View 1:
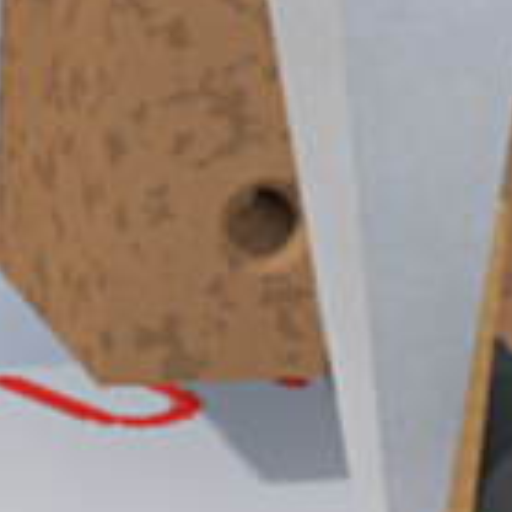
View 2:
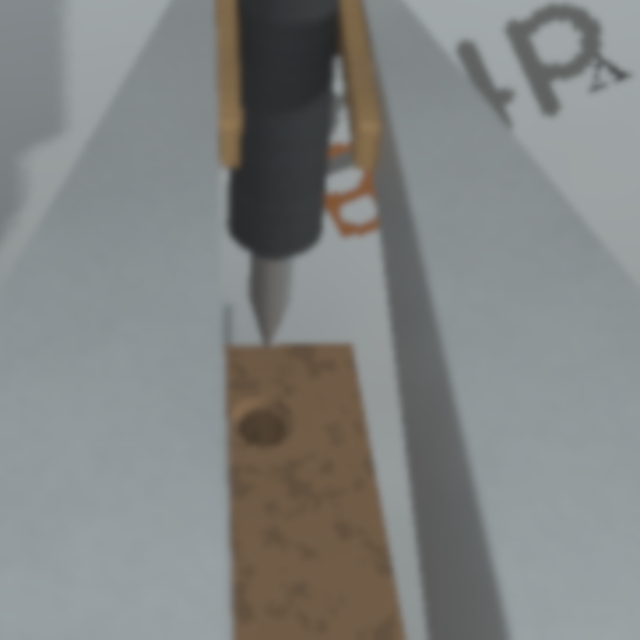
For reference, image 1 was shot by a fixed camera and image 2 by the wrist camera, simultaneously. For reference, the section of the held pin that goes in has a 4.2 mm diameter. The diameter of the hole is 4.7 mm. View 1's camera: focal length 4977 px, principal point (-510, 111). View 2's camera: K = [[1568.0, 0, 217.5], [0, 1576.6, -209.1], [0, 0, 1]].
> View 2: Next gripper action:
It's lined up and straight, so push it straight in.
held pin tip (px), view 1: (317, 275)
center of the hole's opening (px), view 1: (265, 226)
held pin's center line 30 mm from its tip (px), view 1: (495, 445)
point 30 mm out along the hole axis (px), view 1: (432, 386)
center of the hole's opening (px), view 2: (262, 421)
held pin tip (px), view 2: (267, 345)
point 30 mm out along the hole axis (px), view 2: (277, 176)
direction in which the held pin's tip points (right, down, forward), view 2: [-0.03, 0.90, 0.43]
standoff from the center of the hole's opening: 10.0 mm
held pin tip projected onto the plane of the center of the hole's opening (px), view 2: (262, 422)
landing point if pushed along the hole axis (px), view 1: (265, 225)
